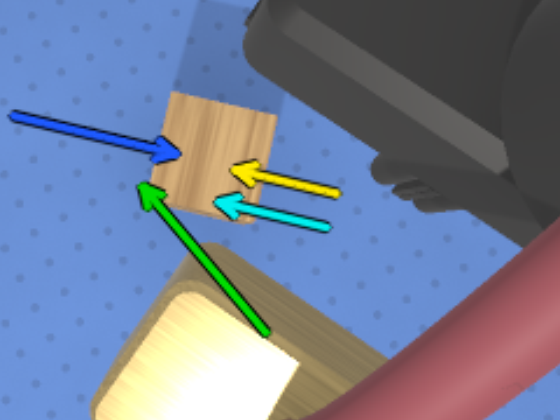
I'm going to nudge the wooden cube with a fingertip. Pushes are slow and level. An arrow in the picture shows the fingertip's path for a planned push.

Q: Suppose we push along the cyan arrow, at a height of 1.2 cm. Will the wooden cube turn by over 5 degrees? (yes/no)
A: yes
